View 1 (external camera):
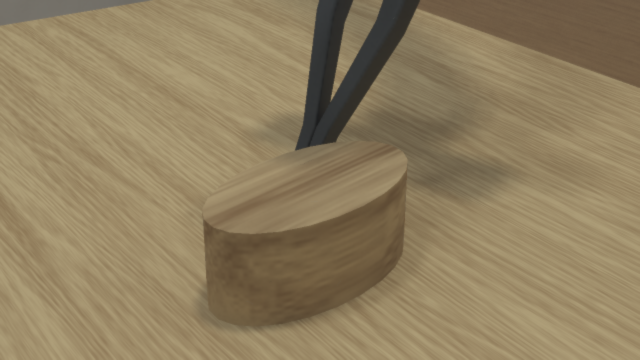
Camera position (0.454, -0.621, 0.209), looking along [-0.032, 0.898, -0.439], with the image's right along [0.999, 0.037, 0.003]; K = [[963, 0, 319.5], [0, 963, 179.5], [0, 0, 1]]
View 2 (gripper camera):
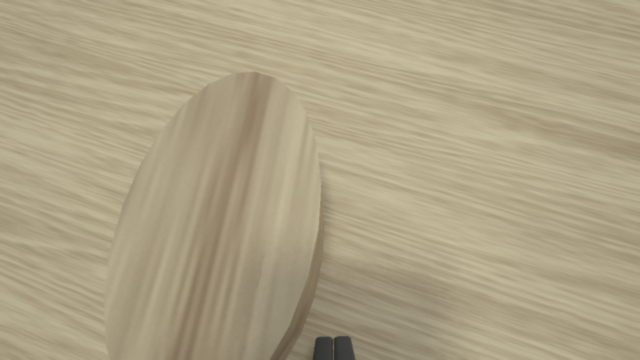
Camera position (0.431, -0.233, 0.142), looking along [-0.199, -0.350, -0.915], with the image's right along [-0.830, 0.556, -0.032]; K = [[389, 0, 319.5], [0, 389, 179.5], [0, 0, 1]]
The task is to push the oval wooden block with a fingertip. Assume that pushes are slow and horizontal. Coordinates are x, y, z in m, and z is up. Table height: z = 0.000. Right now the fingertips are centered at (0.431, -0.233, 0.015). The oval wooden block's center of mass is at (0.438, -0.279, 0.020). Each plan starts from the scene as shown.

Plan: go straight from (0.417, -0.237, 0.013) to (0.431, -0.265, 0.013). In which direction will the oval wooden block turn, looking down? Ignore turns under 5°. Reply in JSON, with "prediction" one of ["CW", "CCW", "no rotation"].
{"prediction": "no rotation"}

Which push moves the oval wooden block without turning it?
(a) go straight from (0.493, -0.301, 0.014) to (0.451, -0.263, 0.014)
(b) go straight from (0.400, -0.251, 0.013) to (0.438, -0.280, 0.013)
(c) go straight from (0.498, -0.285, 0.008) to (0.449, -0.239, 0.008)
(b)

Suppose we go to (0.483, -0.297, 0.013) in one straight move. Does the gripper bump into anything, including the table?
Yes.
